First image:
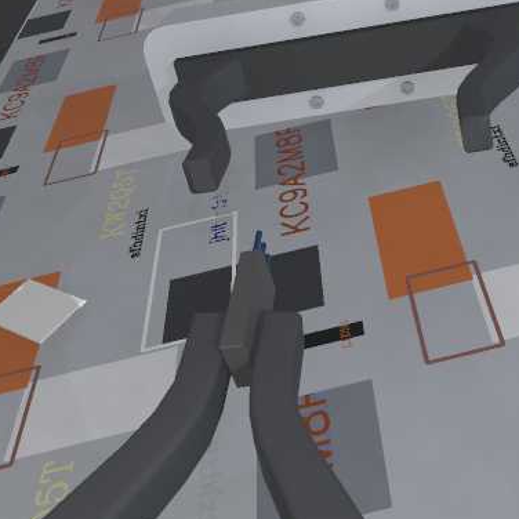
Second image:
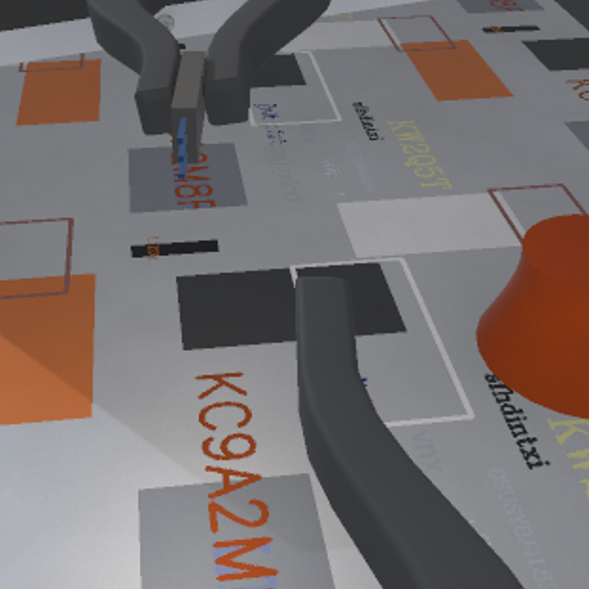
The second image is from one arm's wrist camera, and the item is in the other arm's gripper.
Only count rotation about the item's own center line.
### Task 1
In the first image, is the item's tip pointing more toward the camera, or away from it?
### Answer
Away

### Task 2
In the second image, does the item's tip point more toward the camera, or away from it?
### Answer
Toward

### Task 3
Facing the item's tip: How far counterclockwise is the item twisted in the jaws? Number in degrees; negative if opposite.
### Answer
-9
